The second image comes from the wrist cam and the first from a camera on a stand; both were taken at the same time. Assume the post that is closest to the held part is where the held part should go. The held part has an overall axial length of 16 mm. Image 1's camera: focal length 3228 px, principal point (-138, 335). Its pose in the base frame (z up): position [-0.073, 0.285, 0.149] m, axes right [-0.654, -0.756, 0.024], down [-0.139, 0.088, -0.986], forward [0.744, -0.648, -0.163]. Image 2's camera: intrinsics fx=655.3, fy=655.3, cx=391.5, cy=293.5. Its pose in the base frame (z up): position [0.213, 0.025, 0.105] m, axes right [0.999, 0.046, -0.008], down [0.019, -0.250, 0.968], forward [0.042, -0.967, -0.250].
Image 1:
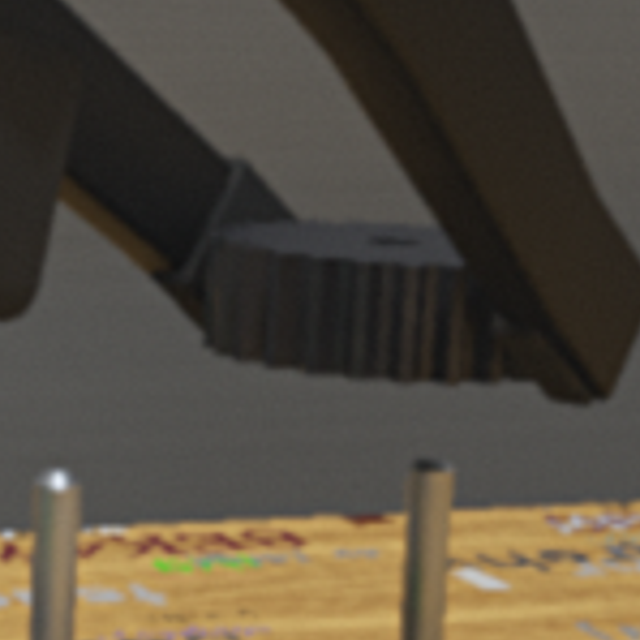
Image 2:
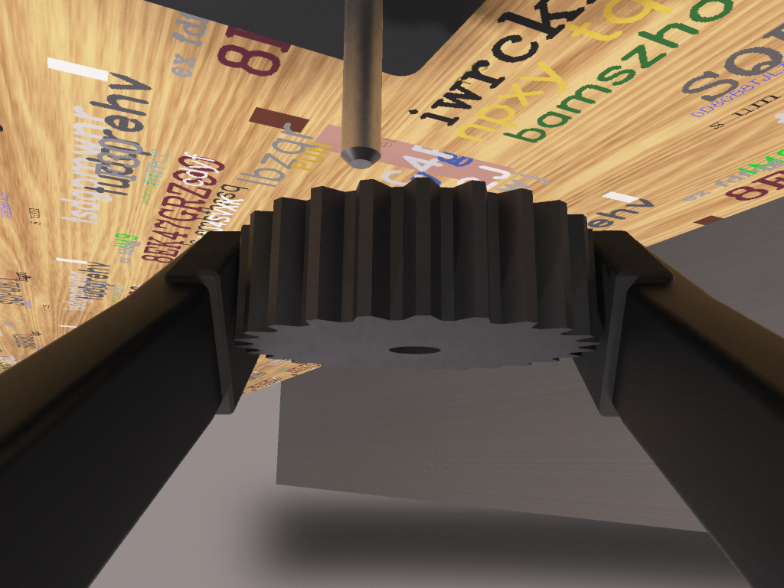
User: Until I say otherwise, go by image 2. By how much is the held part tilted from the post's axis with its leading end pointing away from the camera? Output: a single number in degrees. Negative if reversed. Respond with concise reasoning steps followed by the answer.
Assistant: If it were straight, the held part would be seen about 71° from end-on
It's seen about 73° from end-on
Its rear end leans 73 - 71 = 2° farther from the camera, so its leading end points closer to the camera
=> -2
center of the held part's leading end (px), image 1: (385, 354)
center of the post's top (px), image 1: (431, 458)
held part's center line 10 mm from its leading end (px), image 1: (390, 285)
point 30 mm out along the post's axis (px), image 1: (442, 248)
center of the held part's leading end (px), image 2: (415, 245)
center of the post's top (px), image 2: (360, 164)
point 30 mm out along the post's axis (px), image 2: (356, 350)
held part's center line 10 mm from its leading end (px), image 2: (414, 309)
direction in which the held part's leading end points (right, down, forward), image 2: [0.01, -0.97, 0.23]
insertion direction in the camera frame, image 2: [0.01, -0.97, 0.25]
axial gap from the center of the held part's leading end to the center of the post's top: 13.7 mm
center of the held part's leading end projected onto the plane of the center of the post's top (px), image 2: (414, 163)
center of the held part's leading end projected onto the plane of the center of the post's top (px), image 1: (380, 448)
